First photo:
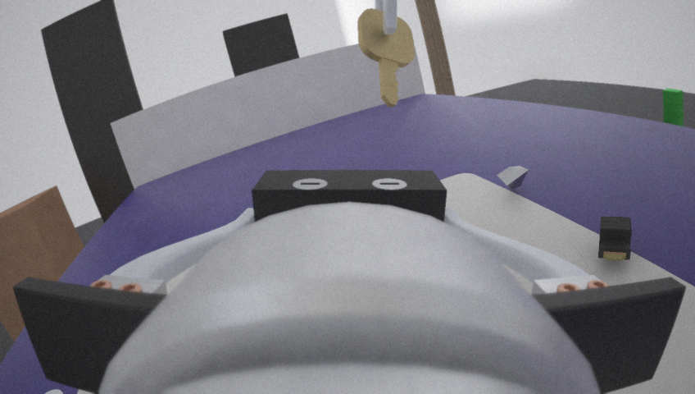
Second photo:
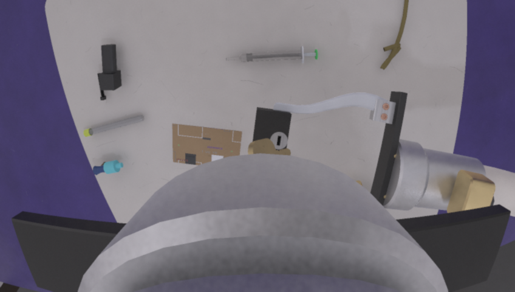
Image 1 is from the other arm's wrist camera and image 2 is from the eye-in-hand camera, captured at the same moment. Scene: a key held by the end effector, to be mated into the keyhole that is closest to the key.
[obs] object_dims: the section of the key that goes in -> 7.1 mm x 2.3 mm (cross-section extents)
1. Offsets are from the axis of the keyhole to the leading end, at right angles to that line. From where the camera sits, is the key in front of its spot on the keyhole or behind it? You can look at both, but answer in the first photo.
in front
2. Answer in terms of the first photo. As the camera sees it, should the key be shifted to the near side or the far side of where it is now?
the far side
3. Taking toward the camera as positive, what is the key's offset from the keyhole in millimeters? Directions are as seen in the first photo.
4.3 mm
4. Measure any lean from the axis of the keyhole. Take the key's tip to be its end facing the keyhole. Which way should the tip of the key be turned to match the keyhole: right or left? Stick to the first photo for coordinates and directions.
Left
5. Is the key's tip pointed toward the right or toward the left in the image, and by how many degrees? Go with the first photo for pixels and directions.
Toward the right, 5°
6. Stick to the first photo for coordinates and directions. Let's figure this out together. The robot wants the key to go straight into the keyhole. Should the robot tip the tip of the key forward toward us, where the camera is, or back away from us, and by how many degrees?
Back away from us, 33 degrees.
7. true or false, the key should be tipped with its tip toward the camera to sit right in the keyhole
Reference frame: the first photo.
false
